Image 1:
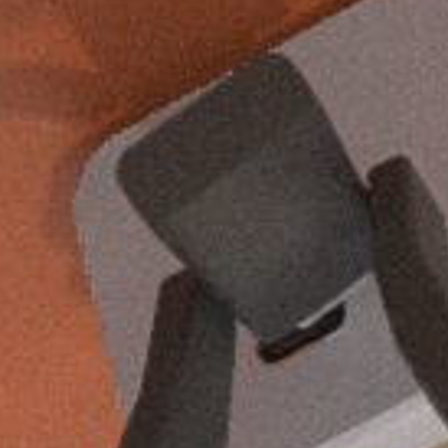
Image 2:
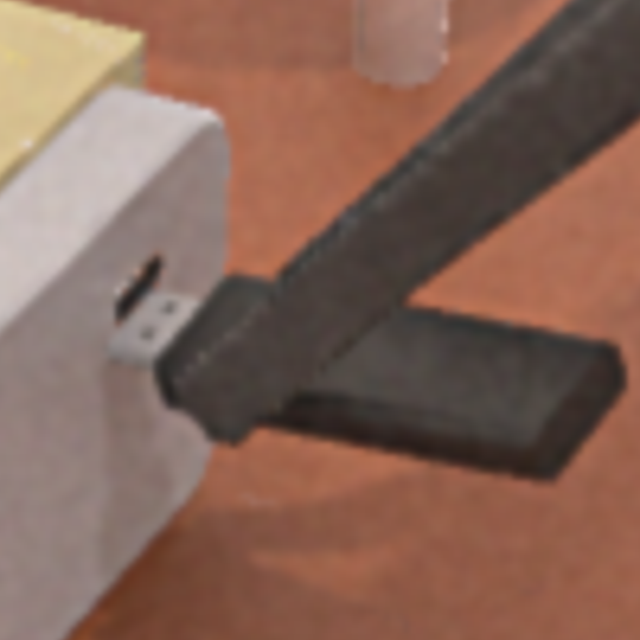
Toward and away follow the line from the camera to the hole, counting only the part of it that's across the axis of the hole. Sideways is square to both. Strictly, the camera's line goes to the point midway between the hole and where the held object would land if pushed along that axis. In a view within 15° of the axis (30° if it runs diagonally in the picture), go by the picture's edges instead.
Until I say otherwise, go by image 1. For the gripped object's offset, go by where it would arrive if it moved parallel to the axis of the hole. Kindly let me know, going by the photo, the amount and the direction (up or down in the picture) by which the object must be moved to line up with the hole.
Down, 4.0 mm
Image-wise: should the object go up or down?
Down
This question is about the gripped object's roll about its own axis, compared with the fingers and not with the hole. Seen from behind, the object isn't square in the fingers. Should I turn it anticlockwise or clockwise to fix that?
clockwise
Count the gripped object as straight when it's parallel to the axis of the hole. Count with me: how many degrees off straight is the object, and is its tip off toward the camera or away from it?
15 degrees, away from the camera.
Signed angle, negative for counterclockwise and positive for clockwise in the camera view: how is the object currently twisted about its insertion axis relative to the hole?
-13°
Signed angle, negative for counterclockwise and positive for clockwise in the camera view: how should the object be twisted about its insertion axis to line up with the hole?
13°
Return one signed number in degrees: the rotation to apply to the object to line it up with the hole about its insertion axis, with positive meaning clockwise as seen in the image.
13
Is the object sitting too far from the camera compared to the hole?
No
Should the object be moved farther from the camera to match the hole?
Yes
